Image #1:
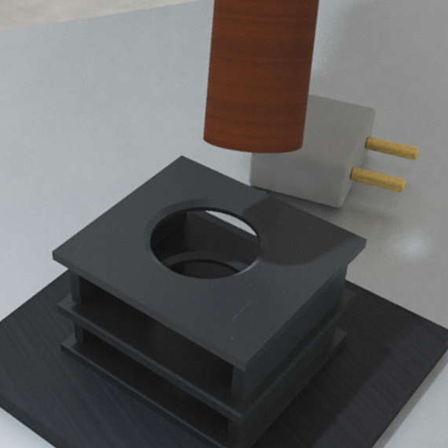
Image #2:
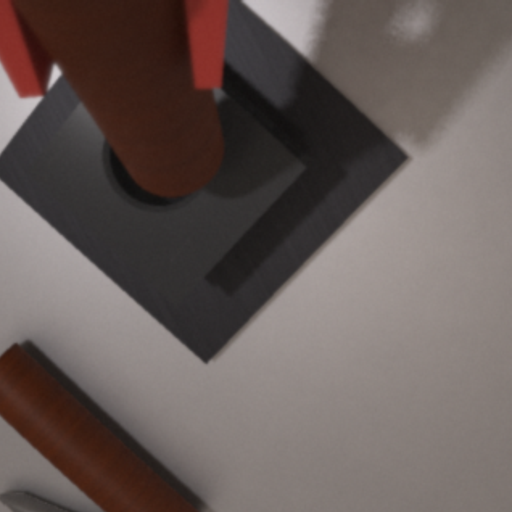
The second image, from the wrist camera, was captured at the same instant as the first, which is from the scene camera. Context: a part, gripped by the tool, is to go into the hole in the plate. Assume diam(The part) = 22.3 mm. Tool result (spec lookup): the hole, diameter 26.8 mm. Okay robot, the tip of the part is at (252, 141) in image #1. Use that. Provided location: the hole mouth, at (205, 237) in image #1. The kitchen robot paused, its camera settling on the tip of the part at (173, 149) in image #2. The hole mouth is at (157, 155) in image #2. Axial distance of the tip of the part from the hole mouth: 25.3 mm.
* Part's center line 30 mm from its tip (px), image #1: (265, 5)
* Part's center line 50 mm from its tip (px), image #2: (134, 54)
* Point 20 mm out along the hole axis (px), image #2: (137, 161)
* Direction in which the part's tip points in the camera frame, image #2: [0.00, 0.01, 1.00]
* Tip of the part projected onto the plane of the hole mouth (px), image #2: (195, 143)
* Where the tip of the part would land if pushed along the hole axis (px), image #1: (244, 227)

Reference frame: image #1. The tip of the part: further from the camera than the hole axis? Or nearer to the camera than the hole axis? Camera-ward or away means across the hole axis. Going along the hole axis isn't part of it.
Further

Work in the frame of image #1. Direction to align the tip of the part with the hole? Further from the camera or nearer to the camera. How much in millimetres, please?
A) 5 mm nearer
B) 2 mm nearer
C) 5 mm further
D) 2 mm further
A

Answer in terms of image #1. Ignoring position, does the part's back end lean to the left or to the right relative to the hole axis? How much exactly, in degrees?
Right, 1.1°

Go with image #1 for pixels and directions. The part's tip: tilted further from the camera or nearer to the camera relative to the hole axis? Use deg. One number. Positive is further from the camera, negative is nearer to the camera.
-21.7
